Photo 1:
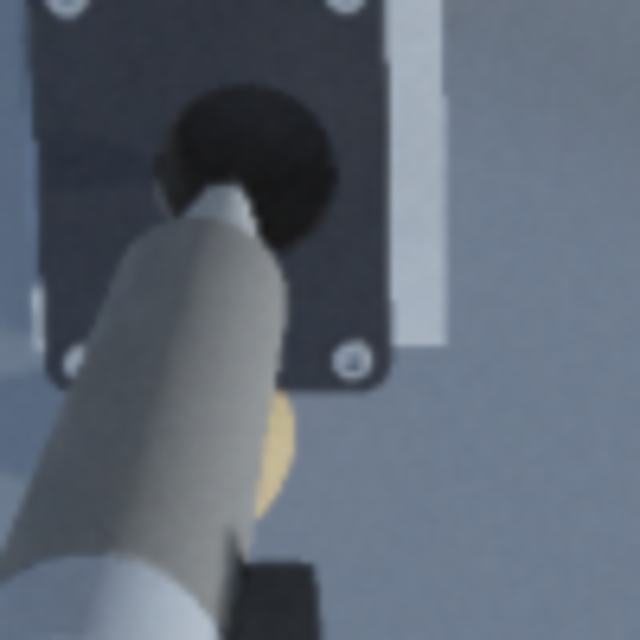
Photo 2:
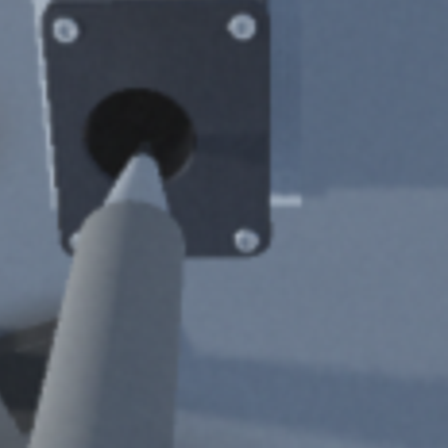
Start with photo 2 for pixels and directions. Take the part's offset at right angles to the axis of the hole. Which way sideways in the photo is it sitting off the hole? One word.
right
